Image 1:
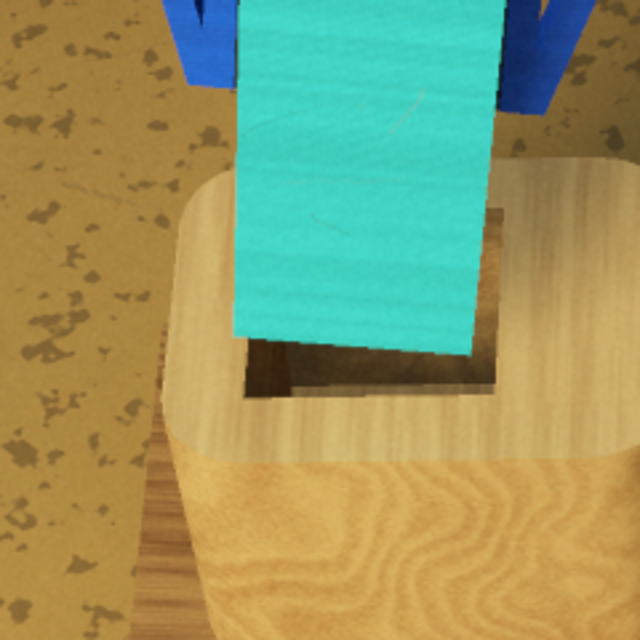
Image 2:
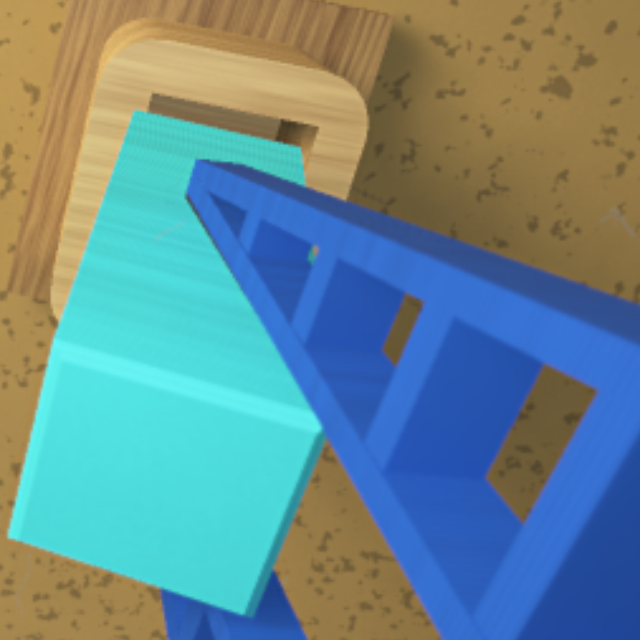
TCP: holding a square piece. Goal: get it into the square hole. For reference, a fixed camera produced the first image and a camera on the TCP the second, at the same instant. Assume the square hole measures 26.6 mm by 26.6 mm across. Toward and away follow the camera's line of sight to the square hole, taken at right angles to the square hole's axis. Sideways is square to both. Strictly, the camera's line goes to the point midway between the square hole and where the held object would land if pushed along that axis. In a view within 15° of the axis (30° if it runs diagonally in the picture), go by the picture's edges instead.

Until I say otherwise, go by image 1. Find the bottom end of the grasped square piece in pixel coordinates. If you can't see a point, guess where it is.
(358, 258)
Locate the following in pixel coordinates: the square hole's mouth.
(375, 301)
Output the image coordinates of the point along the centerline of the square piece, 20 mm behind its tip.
(365, 138)
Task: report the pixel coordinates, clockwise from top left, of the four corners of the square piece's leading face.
(258, 165), (467, 183), (458, 351), (245, 335)
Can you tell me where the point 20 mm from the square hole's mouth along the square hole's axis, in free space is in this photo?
(354, 172)
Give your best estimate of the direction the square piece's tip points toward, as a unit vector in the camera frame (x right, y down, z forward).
[-0.15, 0.47, 0.87]
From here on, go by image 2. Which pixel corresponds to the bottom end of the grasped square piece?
(195, 198)
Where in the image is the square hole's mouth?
(213, 187)
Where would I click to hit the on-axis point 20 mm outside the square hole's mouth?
(226, 223)
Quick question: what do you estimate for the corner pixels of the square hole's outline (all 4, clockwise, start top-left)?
(152, 92), (319, 126), (272, 279), (114, 244)
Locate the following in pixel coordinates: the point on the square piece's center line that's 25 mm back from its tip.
(185, 272)
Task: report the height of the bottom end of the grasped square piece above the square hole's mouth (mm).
11.2 mm
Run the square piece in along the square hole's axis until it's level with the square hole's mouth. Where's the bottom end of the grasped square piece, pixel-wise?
(190, 179)
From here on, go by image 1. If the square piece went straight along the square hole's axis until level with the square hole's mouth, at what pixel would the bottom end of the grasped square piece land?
(369, 329)
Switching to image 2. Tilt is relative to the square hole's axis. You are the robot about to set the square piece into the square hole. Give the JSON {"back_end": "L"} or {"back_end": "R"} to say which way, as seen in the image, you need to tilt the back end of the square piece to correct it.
{"back_end": "R"}
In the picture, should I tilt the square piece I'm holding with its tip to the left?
Yes
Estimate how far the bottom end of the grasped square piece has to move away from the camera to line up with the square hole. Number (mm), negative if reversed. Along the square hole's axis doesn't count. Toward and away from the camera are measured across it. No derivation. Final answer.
2.4
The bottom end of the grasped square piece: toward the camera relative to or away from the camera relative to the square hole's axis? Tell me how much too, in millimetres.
Toward, 2.4 mm
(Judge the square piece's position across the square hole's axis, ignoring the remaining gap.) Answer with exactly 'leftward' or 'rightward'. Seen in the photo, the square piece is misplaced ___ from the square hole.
leftward
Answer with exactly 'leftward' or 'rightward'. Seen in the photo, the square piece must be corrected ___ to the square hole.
rightward
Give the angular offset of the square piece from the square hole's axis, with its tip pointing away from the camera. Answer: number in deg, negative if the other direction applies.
-5
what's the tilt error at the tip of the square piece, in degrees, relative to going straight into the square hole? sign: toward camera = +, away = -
+5°
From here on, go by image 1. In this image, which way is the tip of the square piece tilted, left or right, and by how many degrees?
Left, 8 degrees
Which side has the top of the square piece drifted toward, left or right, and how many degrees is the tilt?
Right, 8°
